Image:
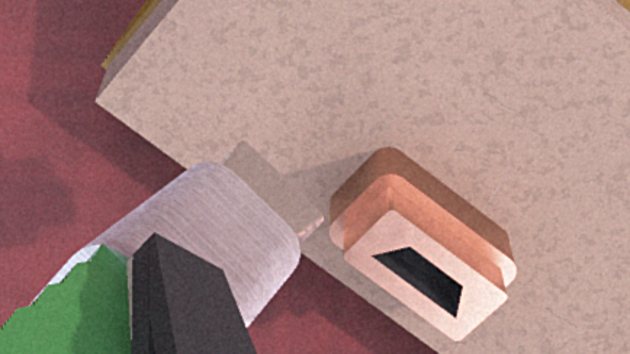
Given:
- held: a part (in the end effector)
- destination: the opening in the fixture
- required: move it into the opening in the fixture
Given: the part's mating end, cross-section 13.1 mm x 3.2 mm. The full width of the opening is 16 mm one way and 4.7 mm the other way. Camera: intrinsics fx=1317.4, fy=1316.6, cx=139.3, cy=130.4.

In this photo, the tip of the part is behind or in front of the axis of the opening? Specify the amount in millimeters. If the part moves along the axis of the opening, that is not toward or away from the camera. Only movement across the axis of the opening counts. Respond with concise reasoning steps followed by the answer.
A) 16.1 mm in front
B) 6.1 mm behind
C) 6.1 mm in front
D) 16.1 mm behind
Tip at [277, 186], opening at [425, 277]
Gap along the axis ≈ 2.4 mm
Pushed straight in, it lands at [278, 177]
Its miss has a component of 100.4 px toward the viewer
Scale that way ≈ 6.22 px/mm
Offset = 100.4 / 6.22 = 16.1 mm
Final answer: A
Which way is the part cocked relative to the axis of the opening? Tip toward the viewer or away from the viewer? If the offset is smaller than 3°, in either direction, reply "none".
away
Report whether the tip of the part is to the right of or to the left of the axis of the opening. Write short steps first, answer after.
Tip at [277, 186], opening at [425, 277]
Gap along the axis ≈ 2.4 mm
Pushed straight in, it lands at [278, 177]
Its miss has a component of 144.8 px to the left
Scale that way ≈ 7.27 px/mm
Offset = 144.8 / 7.27 = 19.9 mm
Final answer: left
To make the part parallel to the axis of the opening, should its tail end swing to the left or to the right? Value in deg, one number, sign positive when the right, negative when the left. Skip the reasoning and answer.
13
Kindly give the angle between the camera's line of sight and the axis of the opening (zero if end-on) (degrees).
32°
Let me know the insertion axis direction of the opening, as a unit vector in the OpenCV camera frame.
[0.13, -0.44, 0.89]
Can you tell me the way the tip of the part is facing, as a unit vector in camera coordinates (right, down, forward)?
[0.37, -0.23, 0.90]
